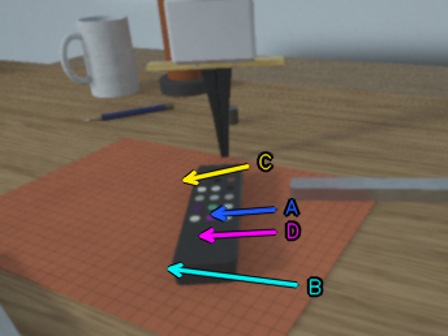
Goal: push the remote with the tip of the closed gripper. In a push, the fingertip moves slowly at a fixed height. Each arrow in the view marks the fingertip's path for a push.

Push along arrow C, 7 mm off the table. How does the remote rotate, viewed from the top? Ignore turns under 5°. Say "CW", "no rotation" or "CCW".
CCW
